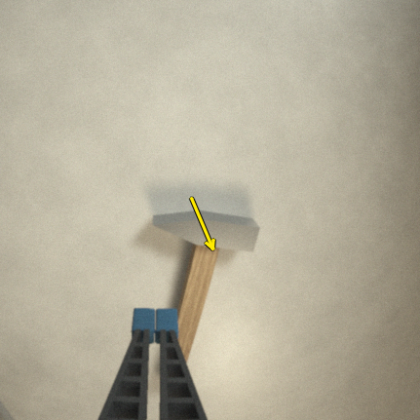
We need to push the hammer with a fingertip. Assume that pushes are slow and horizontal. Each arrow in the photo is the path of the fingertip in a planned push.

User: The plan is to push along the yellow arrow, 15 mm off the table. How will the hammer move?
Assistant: It slides along with almost no turn.
